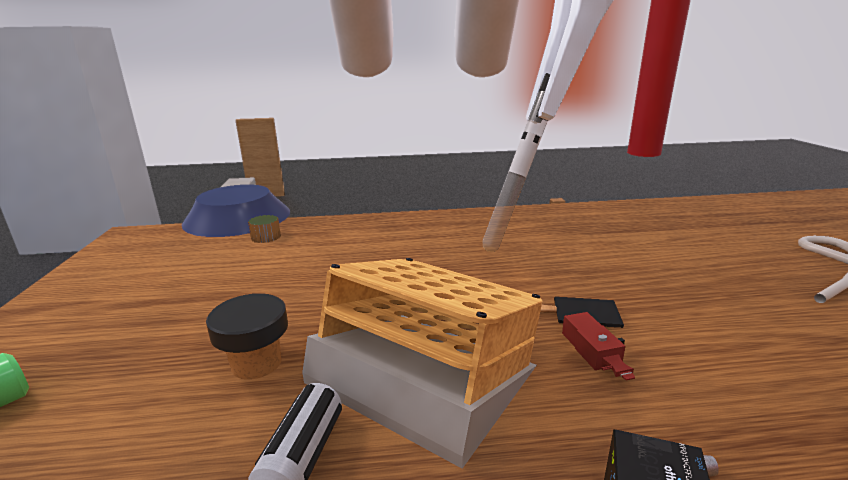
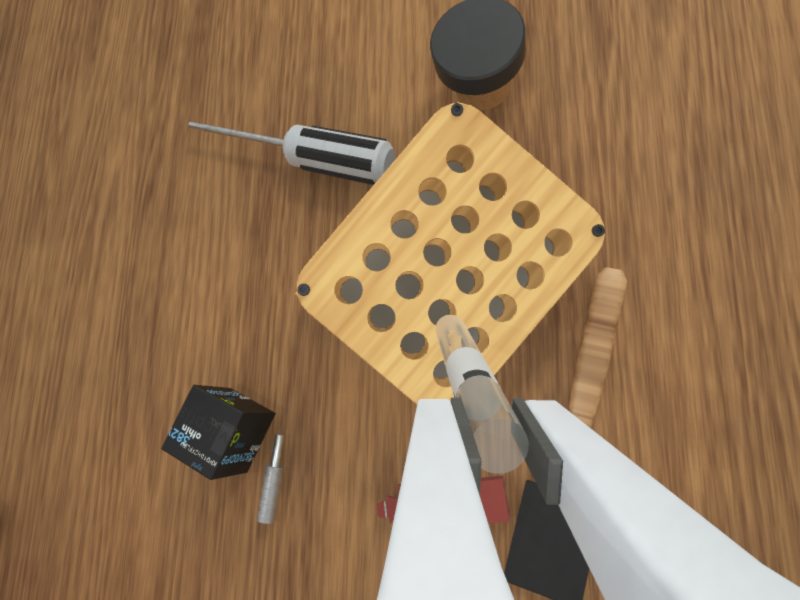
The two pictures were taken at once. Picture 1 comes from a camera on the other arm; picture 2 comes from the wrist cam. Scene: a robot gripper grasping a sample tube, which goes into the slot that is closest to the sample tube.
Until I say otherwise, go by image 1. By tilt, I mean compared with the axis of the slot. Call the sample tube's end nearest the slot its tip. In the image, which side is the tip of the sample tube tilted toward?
Left

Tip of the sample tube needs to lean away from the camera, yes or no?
Yes

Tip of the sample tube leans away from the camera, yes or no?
No

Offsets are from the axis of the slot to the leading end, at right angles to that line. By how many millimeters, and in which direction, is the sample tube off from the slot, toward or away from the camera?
1 mm away from the camera

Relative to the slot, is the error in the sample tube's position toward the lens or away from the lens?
Away from the lens

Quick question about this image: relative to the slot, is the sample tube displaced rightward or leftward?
It's displaced rightward.
